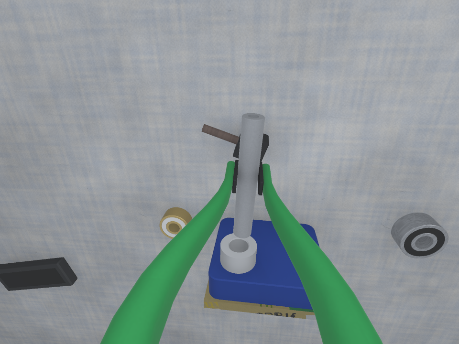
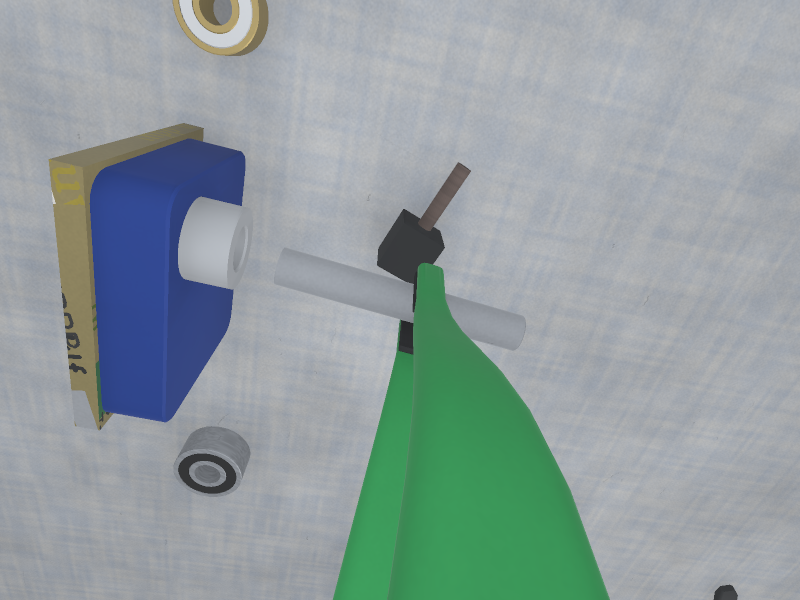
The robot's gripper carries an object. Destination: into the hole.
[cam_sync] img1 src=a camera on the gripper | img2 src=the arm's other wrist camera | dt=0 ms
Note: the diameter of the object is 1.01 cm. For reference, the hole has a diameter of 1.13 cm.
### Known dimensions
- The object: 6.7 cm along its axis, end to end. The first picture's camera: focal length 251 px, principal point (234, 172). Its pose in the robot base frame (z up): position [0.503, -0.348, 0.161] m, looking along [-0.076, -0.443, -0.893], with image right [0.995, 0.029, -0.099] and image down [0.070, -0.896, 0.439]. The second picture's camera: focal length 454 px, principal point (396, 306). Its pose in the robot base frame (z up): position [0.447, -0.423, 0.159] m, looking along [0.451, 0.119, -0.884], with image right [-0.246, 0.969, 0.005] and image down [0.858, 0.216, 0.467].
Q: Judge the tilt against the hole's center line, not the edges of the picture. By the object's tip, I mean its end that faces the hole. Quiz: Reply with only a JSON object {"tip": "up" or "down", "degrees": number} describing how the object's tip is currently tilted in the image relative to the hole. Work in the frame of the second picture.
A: {"tip": "up", "degrees": 3}

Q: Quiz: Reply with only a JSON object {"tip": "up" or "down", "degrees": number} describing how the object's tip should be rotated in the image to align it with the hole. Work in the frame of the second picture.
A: {"tip": "down", "degrees": 3}
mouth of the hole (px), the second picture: (240, 249)
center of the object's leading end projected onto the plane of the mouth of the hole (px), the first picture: (241, 246)
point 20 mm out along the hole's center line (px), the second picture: (317, 266)
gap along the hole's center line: 11 mm

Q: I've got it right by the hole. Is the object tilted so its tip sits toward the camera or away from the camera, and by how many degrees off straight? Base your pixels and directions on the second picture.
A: Tip away from the camera, 2°

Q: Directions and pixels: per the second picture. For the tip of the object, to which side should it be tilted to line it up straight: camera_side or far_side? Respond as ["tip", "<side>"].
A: ["tip", "camera_side"]
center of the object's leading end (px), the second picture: (280, 265)
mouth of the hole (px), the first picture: (238, 244)
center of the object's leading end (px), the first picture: (242, 231)
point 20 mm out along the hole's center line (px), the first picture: (240, 216)
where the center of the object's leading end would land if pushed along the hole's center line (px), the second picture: (239, 256)
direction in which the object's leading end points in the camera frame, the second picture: [-0.96, -0.27, -0.09]
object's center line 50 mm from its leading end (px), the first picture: (250, 151)

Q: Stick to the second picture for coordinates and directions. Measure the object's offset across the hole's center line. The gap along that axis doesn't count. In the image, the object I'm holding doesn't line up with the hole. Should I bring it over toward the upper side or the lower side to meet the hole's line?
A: upper

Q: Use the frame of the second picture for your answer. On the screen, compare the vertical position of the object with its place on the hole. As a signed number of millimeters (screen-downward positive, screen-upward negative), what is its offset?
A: +2 mm
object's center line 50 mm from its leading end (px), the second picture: (460, 317)
